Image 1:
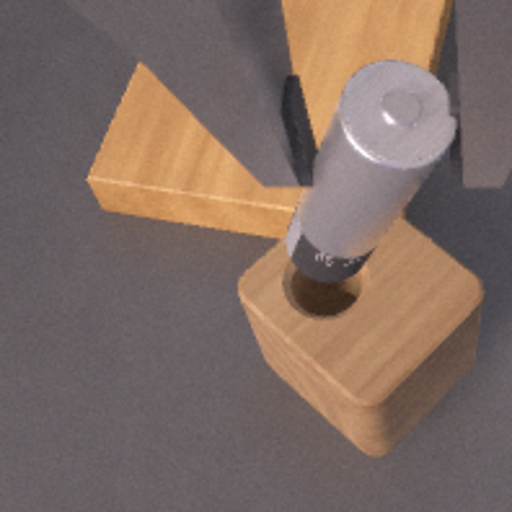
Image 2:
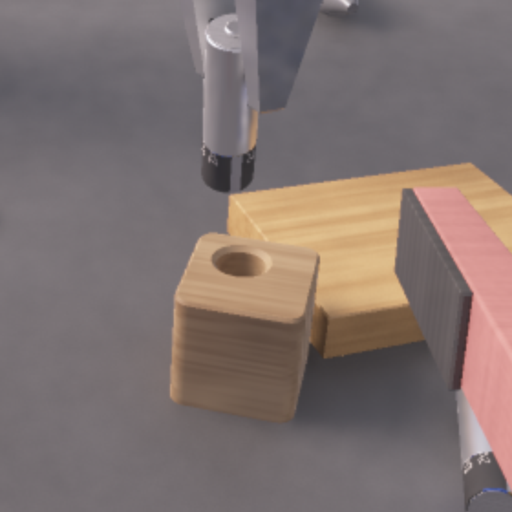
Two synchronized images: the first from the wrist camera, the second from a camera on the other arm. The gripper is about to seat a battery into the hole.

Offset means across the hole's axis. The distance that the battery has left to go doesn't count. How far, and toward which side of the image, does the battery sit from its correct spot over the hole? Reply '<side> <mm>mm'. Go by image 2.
left 5.9mm
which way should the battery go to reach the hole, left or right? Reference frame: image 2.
right
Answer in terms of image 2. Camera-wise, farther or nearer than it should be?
Nearer
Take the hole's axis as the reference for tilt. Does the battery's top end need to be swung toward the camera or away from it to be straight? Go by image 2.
The top end needs to be swung away from the camera.
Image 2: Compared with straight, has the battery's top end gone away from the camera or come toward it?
Toward
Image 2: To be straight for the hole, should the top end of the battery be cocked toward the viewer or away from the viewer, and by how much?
Away from the viewer, 18.9°
